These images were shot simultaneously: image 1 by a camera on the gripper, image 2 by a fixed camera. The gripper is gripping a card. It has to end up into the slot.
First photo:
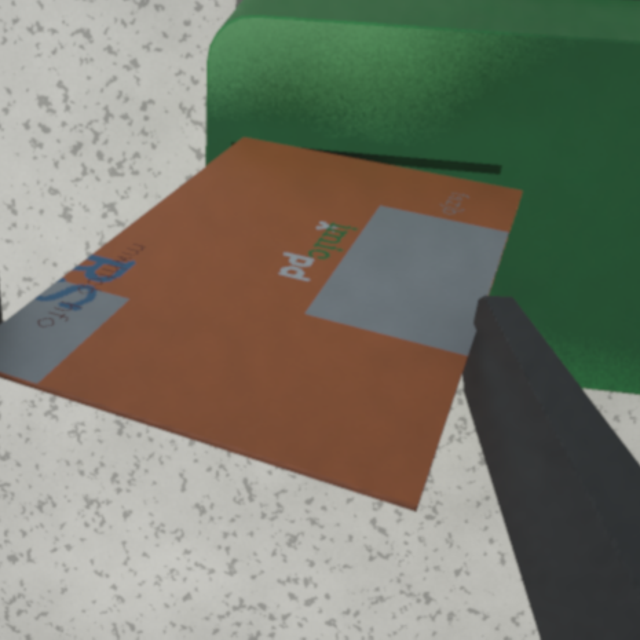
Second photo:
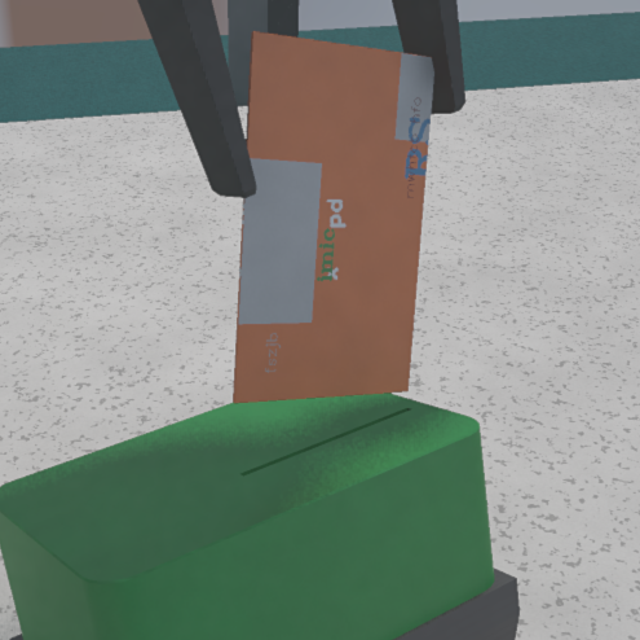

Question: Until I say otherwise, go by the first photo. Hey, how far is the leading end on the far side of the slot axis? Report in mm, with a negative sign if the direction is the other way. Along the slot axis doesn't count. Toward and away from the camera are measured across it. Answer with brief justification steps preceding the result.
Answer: The first photo: leading end at (375, 164), slot at (363, 158)
The second photo: leading end at (324, 397), slot at (329, 440)
Let g be the gap along the axis, d the offset away from the first photo's camera, and s the offset to the right in the first photo
s ≈ 2.4 mm
In the first photo it looks 1.1 mm out along the axis: 0.35 g + 0.94 d - 0.02 s = 1.1
In the second photo it looks 11.0 mm out along the axis: 0.93 g + 0.29 d - 0.22 s = 11.0
Solving: g = 13.6 mm, d = -3.8 mm
Final answer: -3.8
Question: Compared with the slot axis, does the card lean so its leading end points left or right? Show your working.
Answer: Leading end at (375, 164)
50 mm back along its center line: (283, 279)
If it were straight, that would be at (370, 294)
The difference has a component of 88.5 px left
At about 7.24 px/mm, that's 88.5 / 7.24 = 12.2 mm
Its tail end leans asin(12.2 / 50) = 14° that way, so its leading end points right
Final answer: right
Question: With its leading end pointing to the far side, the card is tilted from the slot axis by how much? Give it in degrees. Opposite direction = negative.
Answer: 1
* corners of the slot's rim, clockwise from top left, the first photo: (232, 141), (500, 165), (498, 174), (232, 151)
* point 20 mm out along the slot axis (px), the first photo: (361, 195)
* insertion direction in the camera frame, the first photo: [0.15, -0.46, 0.88]
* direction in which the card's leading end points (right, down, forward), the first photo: [0.39, -0.42, 0.82]
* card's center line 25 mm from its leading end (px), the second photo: (331, 299)
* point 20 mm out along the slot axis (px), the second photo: (319, 368)
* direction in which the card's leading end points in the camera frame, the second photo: [-0.05, 0.98, 0.18]
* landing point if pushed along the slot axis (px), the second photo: (331, 446)
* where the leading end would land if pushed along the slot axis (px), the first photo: (376, 140)
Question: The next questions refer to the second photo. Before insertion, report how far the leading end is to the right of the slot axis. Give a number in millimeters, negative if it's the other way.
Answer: 0.4
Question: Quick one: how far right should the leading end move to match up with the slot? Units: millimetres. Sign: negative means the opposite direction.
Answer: -0.4
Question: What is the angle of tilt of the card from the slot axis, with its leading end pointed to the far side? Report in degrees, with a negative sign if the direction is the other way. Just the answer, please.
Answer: -8
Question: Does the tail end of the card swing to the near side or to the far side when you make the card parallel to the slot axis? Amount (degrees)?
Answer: 8° to the near side
